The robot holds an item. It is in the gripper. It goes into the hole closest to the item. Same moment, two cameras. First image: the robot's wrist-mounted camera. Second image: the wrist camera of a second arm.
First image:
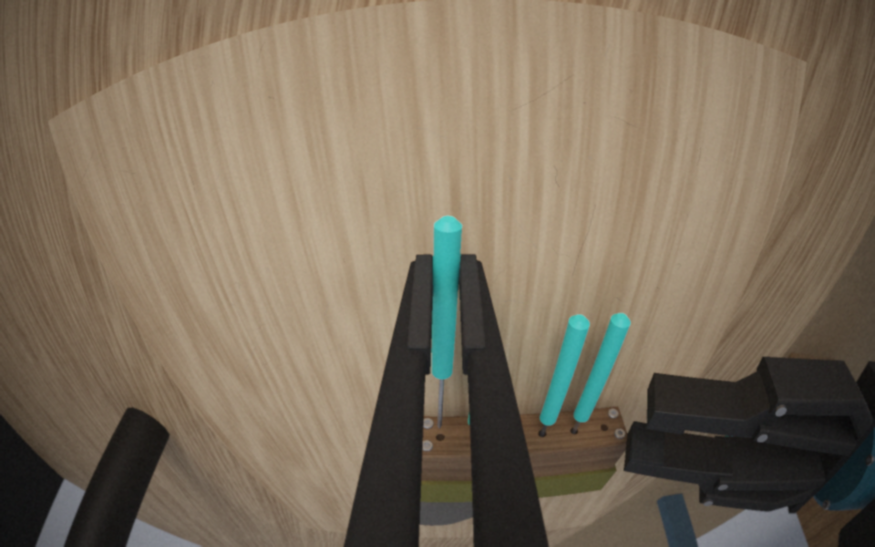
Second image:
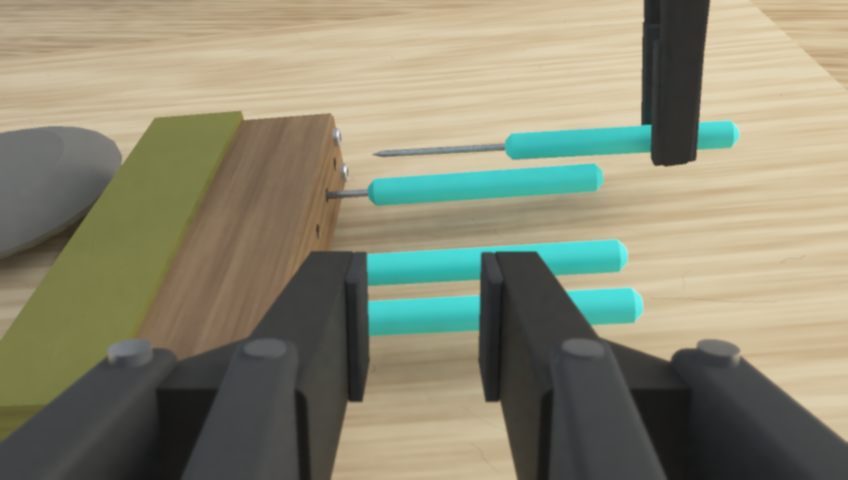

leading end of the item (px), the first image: (439, 428)
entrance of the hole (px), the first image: (440, 437)
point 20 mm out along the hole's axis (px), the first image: (439, 414)
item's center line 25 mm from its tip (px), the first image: (440, 397)
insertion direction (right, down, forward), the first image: [0.02, 0.82, 0.57]
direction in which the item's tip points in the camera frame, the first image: [-0.02, 0.82, 0.58]
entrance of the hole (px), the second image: (335, 163)
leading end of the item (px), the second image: (371, 154)
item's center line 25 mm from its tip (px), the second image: (455, 149)
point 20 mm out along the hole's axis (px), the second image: (400, 159)
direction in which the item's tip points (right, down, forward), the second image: [-0.99, 0.04, 0.12]
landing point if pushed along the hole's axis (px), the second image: (333, 157)
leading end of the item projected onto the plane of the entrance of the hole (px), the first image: (439, 441)
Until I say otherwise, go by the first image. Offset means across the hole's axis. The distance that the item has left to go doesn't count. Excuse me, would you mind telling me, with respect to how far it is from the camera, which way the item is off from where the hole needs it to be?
Too near the camera
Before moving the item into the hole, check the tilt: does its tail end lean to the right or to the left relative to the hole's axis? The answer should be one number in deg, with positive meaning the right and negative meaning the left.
2
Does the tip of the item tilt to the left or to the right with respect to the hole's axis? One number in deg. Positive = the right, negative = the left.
-2
